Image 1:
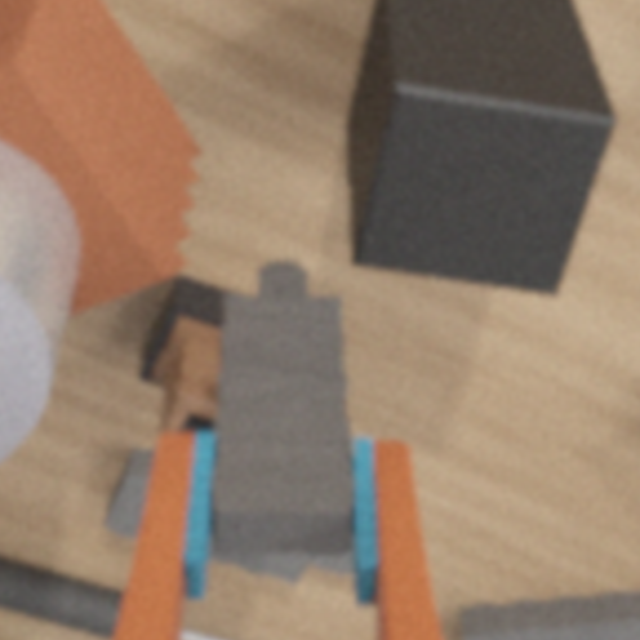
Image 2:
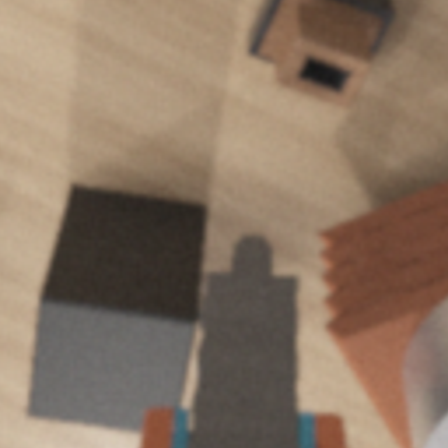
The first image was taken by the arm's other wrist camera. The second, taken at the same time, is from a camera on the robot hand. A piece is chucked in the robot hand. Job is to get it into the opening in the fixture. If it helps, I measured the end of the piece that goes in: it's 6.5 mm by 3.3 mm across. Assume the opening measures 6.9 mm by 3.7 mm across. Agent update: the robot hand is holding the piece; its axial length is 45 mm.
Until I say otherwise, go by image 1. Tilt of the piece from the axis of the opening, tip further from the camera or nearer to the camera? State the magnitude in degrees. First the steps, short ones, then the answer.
If it were straight, the piece would be seen about 41° from end-on
It's seen about 35° from end-on
Its back end leans 41 - 35 = 6° nearer to the camera, so its tip points further from the camera
So: further, 6°
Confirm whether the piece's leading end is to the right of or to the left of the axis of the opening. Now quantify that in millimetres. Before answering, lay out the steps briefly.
Tip at (282, 265), opening at (208, 429)
Gap along the axis ≈ 0.5 mm
Pushed straight in, it lands at (282, 262)
Its miss has a component of 63.3 px to the right
Scale that way ≈ 7.3 px/mm
Offset = 63.3 / 7.3 = 8.7 mm
So: right, 8.7 mm
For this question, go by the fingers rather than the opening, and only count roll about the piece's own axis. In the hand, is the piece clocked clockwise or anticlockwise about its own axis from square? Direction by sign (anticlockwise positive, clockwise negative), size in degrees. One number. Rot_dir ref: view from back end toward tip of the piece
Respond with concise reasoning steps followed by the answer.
Across its tip, its midline runs from (271, 264) to (294, 265)
Square in the fingers, that would run from (271, 264) to (294, 265)
So it's rolled about 0°
So: 0
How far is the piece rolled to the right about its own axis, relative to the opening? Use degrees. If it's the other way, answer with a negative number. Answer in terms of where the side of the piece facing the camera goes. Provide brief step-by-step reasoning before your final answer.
Across its tip, its midline runs from (271, 264) to (294, 265)
Matched to the opening, that would run from (272, 261) to (293, 268)
So it's rolled about 21° to the left
So: -21
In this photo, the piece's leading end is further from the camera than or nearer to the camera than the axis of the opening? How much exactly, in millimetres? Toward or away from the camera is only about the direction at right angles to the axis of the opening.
nearer, 31.1 mm
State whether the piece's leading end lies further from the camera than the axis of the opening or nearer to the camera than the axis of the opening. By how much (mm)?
nearer, 31.1 mm
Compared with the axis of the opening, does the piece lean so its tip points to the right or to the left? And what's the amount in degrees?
left, 1°
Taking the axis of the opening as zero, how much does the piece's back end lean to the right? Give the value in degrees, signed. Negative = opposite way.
1
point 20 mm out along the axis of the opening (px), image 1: (197, 553)
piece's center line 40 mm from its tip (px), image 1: (282, 497)
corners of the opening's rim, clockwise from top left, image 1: (190, 413), (235, 428), (226, 445), (181, 431)
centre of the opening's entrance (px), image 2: (324, 74)
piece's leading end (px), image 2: (253, 238)
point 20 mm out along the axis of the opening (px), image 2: (331, 150)
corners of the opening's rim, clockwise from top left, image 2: (308, 57), (350, 72), (340, 92), (298, 76)
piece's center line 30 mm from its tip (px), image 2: (246, 395)
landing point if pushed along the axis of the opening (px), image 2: (253, 236)
